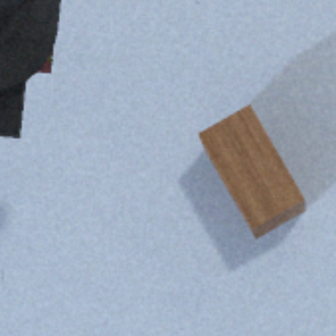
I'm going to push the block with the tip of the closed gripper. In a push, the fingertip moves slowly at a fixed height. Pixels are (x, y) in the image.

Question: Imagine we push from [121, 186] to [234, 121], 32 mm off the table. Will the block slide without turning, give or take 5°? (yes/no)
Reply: no

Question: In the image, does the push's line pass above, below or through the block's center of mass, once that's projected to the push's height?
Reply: Above it

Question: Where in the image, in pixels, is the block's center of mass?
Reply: [252, 173]

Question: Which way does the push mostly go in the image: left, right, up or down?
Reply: right
